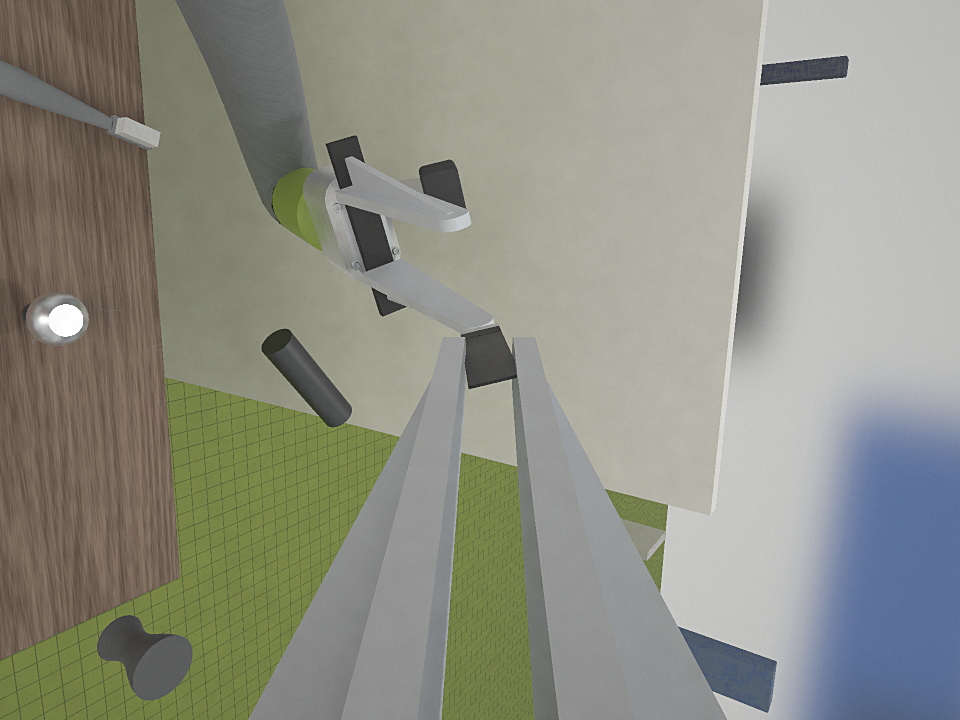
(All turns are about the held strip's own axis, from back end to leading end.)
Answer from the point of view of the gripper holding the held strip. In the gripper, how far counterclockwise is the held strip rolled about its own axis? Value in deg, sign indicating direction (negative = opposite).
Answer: 13

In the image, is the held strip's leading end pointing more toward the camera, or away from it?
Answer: away

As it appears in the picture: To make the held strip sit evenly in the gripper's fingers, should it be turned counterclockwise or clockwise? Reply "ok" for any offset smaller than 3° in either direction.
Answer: clockwise

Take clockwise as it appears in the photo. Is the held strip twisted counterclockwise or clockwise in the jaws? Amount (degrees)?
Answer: counterclockwise, 13°
